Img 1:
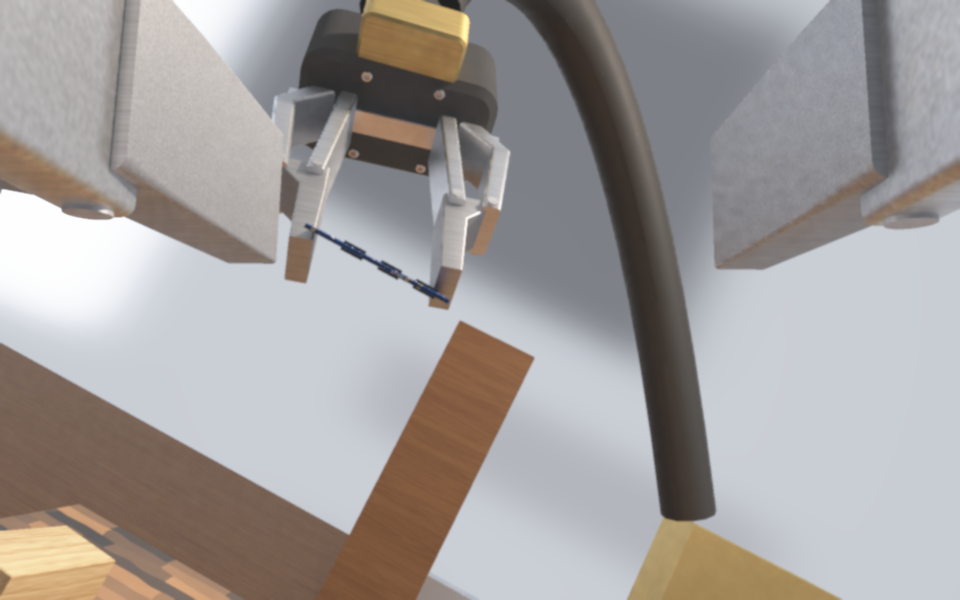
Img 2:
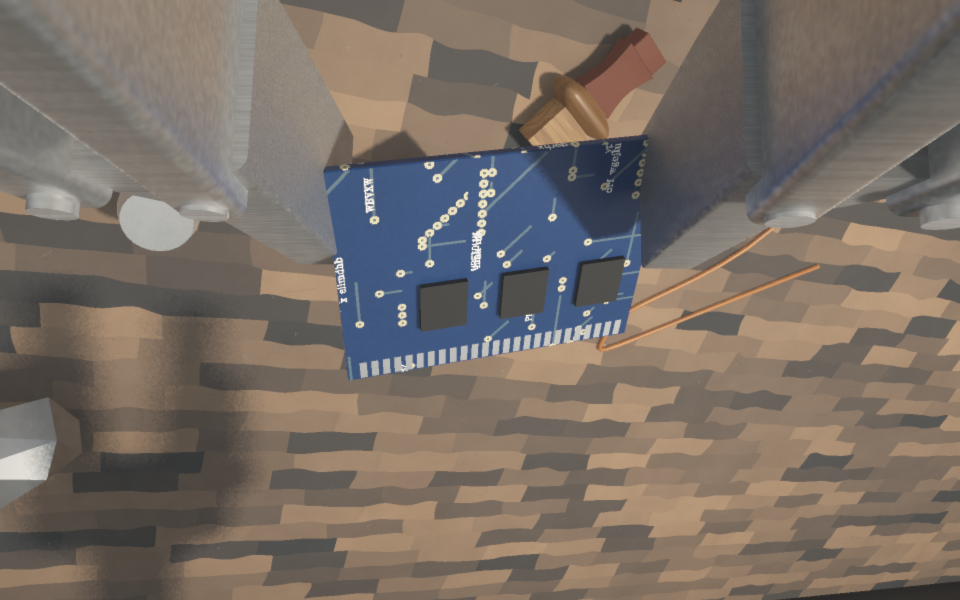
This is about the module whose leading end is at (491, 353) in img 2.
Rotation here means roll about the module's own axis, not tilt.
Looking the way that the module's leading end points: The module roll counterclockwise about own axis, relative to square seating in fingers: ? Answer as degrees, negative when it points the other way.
17

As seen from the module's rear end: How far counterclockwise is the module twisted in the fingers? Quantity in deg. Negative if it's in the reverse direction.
17

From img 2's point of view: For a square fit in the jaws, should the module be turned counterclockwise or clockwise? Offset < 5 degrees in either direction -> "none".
Clockwise

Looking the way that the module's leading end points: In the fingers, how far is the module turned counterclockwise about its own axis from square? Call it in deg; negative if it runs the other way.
17
